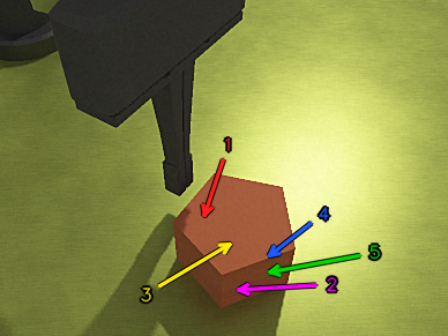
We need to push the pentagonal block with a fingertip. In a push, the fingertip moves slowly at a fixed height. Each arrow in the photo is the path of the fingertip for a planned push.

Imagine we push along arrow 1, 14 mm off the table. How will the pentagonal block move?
It slides, and turns counterclockwise by about 25° (seen from above).

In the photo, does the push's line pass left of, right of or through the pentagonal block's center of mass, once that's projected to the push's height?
Left of it

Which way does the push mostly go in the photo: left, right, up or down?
down

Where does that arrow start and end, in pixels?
From [223, 160] to [204, 215]
